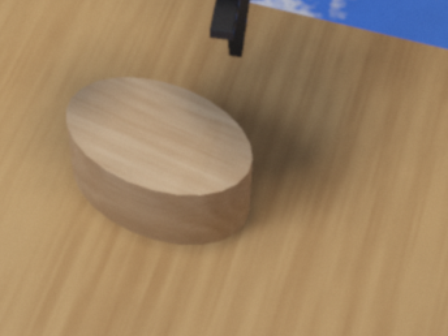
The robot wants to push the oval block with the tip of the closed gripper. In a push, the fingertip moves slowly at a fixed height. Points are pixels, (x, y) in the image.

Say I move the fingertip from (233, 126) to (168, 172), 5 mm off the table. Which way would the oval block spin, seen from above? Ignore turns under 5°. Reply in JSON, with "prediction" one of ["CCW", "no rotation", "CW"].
{"prediction": "no rotation"}
